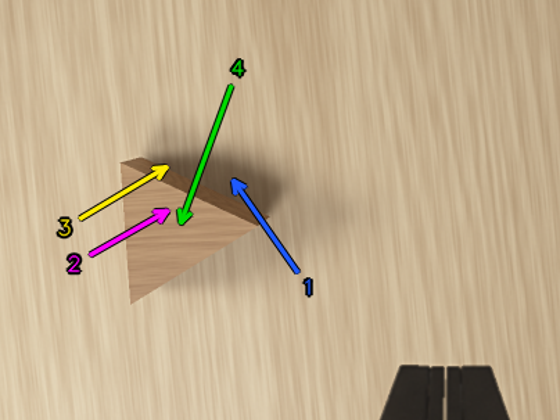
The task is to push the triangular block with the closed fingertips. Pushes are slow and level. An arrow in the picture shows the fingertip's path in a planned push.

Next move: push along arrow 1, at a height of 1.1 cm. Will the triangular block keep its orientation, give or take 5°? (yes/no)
no
